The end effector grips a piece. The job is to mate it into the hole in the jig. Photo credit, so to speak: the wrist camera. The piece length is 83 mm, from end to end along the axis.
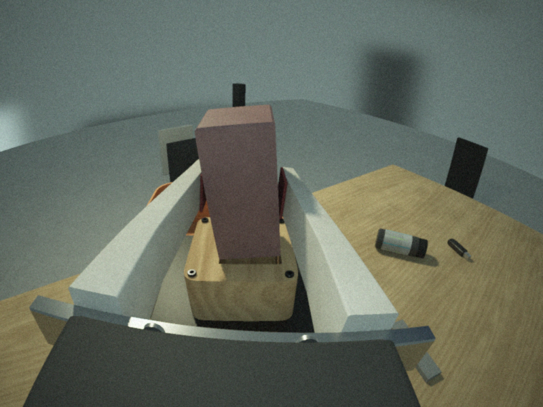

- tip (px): (250, 239)
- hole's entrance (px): (250, 245)
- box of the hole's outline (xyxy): [218, 228, 282, 264]
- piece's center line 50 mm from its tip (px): (242, 171)
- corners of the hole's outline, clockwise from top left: (223, 228), (277, 229), (282, 264), (218, 263)
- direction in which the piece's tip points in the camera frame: [0.05, 0.84, 0.54]
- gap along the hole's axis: 4.6 mm
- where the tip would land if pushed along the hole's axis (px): (250, 245)

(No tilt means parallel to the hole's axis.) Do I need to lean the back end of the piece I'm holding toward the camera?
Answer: No.

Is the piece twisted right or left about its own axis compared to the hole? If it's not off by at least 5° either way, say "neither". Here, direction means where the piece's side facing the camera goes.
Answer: neither

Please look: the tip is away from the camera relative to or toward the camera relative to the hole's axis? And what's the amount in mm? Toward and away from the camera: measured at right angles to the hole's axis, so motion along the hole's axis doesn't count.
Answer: away, 0.1 mm

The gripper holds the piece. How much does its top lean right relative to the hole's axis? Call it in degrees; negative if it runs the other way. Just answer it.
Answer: -5
